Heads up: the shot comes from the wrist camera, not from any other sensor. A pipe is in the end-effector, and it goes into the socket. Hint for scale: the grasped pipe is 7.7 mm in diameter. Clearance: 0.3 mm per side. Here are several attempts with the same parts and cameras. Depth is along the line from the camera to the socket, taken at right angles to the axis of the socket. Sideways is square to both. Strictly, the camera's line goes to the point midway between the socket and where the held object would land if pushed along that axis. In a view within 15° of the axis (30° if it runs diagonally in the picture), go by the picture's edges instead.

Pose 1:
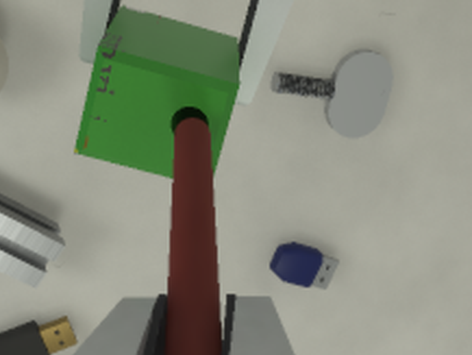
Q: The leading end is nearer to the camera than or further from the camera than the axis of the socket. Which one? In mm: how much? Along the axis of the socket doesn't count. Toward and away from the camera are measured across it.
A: further, 1 mm
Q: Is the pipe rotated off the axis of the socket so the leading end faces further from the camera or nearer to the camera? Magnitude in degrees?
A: nearer, 2°
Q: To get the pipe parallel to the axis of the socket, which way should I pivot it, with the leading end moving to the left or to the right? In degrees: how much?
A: right, 2°
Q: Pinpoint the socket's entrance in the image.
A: (189, 125)
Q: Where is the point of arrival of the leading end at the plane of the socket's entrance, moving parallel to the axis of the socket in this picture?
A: (193, 129)
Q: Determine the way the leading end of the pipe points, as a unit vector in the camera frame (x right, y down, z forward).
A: [-0.07, -0.42, 0.90]

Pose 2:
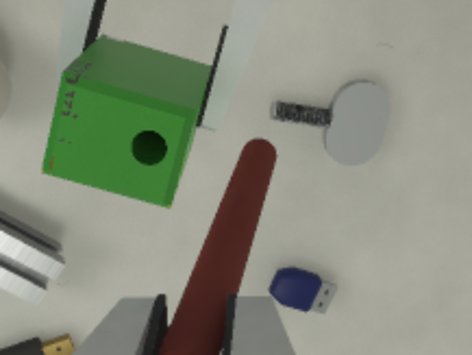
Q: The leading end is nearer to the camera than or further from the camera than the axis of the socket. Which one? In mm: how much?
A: nearer, 10 mm
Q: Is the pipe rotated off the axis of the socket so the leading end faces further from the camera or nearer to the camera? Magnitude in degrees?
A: nearer, 1°
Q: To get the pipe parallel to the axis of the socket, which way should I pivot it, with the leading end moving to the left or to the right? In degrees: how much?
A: left, 4°
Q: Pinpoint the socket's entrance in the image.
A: (149, 147)
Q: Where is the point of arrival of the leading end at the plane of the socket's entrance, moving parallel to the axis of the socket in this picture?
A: (260, 140)
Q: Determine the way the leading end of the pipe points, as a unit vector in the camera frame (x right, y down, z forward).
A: [0.09, -0.37, 0.93]

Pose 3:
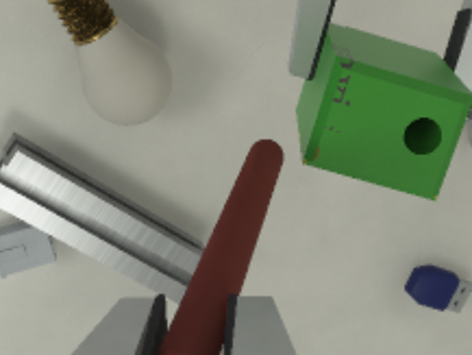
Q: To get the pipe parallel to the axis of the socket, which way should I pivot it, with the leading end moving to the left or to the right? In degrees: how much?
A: left, 6°
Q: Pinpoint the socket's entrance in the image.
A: (422, 136)
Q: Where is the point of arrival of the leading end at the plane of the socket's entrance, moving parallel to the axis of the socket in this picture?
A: (266, 154)
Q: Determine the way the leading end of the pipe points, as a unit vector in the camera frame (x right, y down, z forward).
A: [0.11, -0.37, 0.92]

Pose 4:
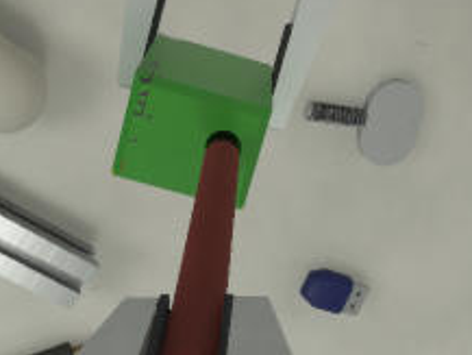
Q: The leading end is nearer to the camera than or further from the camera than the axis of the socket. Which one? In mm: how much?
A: 0 mm
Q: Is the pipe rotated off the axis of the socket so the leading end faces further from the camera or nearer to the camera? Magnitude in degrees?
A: 0°
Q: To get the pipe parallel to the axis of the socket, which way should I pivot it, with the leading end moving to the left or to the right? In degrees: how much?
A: 0°
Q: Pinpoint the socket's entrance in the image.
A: (223, 148)
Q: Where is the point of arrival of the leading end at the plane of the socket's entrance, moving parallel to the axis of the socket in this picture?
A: (223, 148)
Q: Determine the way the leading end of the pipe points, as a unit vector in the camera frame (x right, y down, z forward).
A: [0.00, -0.36, 0.93]

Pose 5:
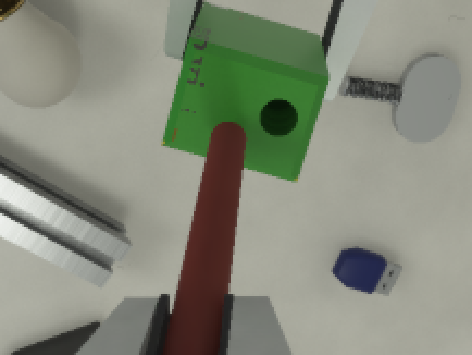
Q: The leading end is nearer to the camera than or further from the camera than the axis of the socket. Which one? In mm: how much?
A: further, 4 mm
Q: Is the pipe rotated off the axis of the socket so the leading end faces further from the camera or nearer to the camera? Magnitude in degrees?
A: nearer, 2°
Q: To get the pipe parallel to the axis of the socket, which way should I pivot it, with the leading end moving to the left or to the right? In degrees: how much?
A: left, 1°
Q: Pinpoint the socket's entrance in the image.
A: (278, 117)
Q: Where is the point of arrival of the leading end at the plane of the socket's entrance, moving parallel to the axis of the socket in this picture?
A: (229, 134)
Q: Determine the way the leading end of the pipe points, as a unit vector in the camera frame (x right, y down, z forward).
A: [0.01, -0.41, 0.91]

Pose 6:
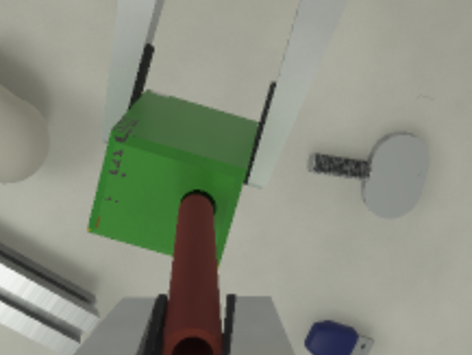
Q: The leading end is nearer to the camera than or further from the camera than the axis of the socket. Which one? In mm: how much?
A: 0 mm
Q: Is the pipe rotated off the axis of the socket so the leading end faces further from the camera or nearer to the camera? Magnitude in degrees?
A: further, 8°
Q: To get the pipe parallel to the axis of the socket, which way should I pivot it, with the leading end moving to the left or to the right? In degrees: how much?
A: right, 3°
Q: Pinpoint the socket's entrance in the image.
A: (197, 207)
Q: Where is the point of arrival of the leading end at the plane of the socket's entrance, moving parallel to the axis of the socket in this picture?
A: (197, 207)
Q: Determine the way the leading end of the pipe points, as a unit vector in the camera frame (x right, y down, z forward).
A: [-0.07, -0.22, 0.97]

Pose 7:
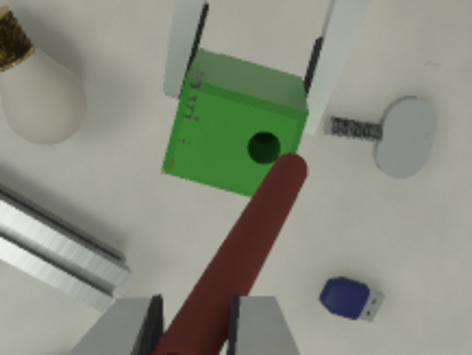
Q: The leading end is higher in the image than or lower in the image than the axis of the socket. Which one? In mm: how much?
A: higher, 3 mm
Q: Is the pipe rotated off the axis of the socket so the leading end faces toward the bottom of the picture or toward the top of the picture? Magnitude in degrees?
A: 0°
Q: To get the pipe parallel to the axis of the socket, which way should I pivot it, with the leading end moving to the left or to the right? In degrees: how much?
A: left, 10°
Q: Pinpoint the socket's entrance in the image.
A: (264, 148)
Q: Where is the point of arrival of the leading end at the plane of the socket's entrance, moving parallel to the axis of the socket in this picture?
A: (287, 138)
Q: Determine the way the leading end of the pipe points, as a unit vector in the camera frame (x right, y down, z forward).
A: [0.16, -0.33, 0.93]
